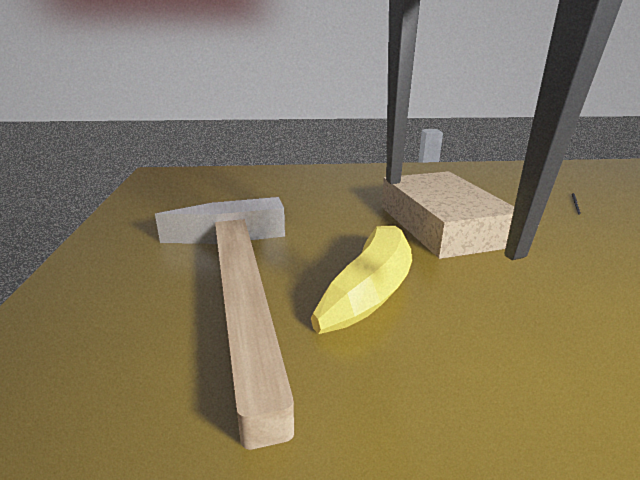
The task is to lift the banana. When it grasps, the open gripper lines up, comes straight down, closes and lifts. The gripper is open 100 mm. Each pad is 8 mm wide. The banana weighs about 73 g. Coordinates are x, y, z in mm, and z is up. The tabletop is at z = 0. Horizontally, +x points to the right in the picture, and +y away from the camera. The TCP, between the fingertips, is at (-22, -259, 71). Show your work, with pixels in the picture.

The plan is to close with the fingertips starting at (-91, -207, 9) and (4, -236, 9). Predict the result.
Open fingertips: (314, 264) and (461, 287)
Their height above the table: 9 mm
Way in: clear.
The fingers overlap it by 22 mm from their tips.
Width at the pads: 35 mm
Once gripped, the pads press on it about 5° from head-on.
Weight: about 73 g
Center of mass: (374, 268), 2 mm horizontally from the middle of where it's gripped
The pads can hold that.
Answer: It's held firmly, and lifts cleanly.
